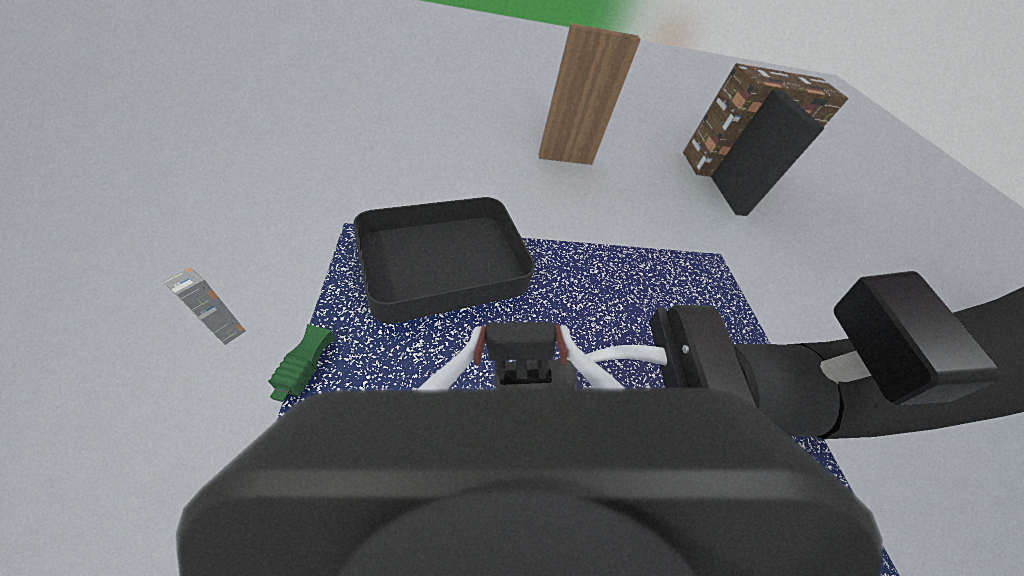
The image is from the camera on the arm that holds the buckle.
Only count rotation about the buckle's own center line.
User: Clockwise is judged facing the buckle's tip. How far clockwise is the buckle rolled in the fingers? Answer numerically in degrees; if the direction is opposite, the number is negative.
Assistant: 0

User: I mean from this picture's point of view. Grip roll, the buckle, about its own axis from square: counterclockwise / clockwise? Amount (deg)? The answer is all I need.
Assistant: 0°
